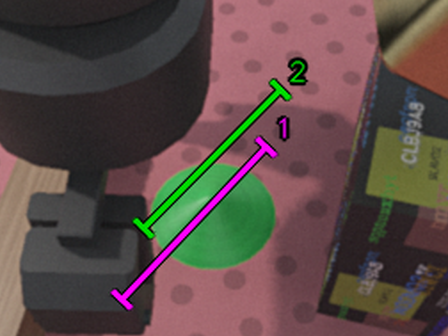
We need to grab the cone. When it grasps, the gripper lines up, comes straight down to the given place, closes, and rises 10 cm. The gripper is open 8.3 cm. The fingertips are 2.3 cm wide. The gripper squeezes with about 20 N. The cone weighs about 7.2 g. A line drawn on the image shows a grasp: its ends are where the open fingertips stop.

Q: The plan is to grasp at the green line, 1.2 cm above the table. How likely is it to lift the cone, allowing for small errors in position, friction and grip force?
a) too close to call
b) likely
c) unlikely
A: c
